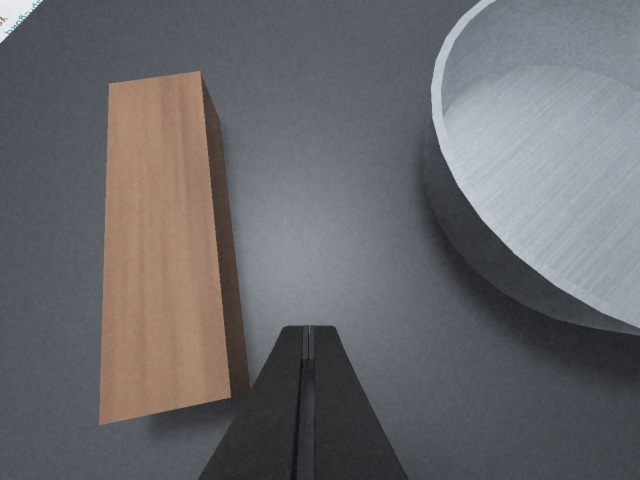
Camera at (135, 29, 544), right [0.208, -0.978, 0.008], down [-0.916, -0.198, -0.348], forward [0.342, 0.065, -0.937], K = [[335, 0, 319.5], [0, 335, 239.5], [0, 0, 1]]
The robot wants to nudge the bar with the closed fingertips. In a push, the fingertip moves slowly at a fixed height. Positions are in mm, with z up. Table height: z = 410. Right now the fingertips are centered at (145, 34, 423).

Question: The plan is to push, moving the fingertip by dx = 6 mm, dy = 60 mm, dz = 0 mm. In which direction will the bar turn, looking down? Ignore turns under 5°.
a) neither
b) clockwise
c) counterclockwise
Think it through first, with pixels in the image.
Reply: The push goes from (309, 329) to (153, 278).
In the image, it goes mostly left.
The center of mass is at (176, 229).
The push's line passes below the center of mass.
Pushing left, below the center of mass, turns it clockwise.
Answer: b
